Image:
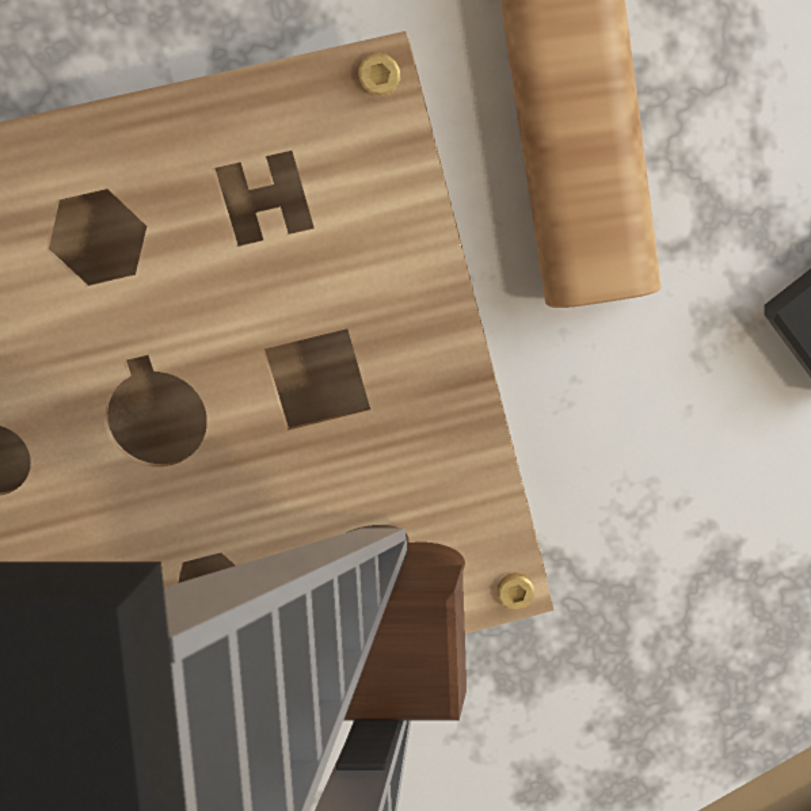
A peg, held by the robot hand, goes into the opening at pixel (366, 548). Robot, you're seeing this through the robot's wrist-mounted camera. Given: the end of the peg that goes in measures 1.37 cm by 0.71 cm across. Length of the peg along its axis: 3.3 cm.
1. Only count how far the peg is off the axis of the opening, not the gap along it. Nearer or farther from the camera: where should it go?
farther
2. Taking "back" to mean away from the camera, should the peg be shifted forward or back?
back
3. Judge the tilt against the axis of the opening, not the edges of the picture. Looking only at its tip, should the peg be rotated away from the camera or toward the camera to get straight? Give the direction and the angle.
Away from the camera, 4°
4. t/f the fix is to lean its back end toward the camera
true
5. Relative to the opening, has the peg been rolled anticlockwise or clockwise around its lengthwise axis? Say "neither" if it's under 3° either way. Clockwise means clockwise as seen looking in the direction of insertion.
Clockwise
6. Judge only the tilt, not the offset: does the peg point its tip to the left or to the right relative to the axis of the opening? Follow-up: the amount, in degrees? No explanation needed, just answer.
7° right
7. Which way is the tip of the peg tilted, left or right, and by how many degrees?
Right, 7 degrees
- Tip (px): (422, 562)
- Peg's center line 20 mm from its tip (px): (400, 617)
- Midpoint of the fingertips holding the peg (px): (388, 618)
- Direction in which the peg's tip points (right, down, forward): [0.00, -0.25, 0.97]
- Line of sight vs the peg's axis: 25°
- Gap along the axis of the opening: 0.0115 m
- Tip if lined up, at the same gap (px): (361, 573)
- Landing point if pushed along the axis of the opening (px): (423, 538)
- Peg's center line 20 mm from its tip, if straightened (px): (419, 612)
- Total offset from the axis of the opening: 0.0096 m
